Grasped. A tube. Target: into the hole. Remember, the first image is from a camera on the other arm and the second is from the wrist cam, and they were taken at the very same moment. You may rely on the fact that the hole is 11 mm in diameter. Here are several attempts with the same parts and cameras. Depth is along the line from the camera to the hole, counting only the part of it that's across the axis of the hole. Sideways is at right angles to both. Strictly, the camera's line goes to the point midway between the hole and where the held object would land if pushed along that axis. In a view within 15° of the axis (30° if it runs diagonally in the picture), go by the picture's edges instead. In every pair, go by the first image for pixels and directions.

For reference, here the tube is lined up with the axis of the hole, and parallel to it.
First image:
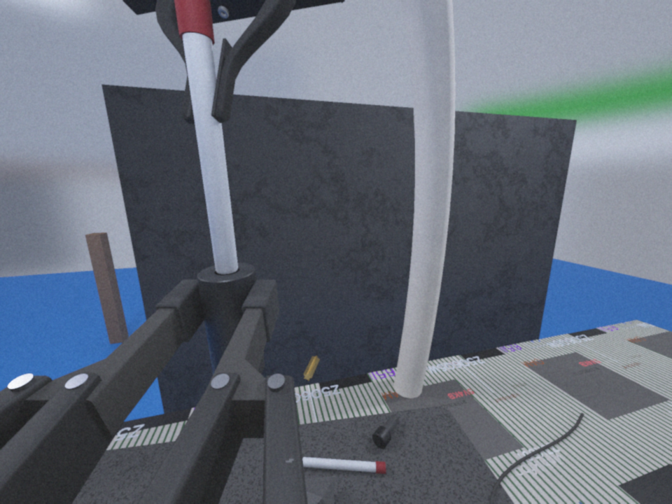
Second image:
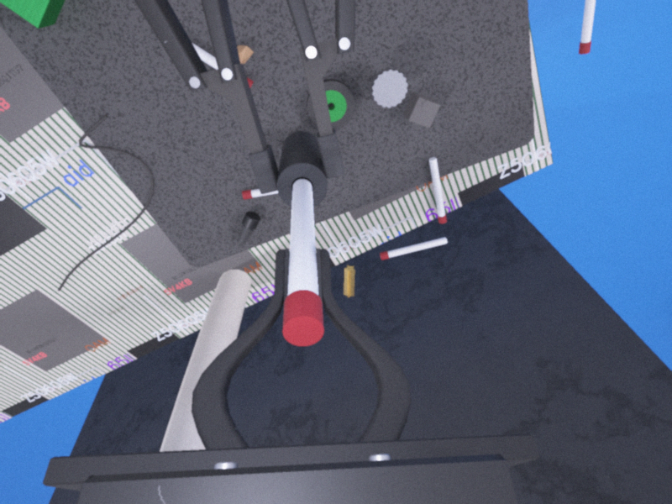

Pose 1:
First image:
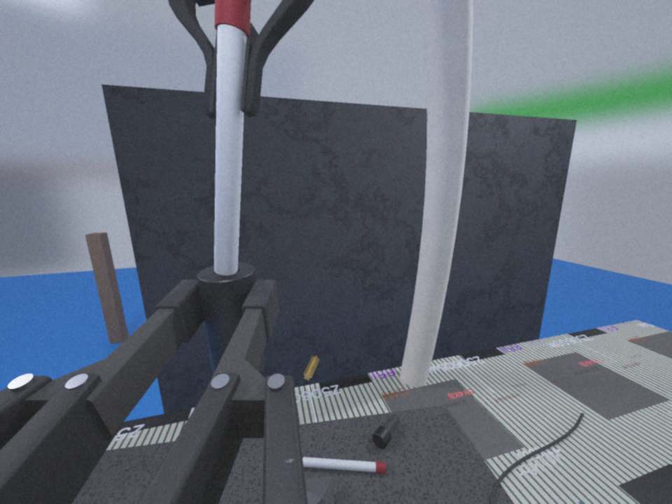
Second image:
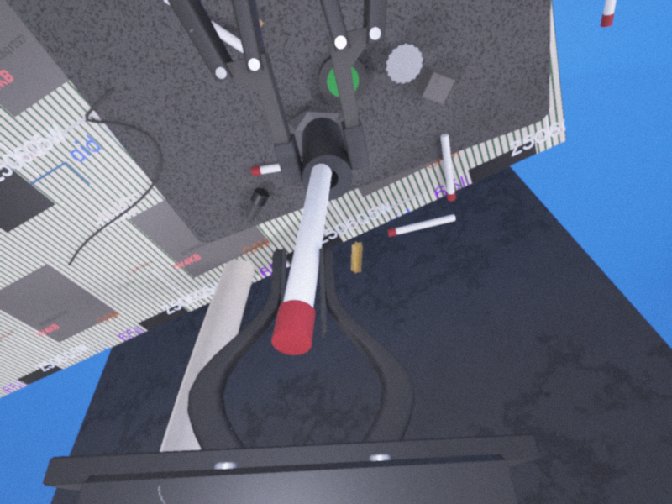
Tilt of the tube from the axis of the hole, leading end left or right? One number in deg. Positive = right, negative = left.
-8
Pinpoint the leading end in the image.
(225, 271)
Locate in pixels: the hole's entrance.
(227, 270)
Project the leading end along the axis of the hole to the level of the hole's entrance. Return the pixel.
(226, 275)
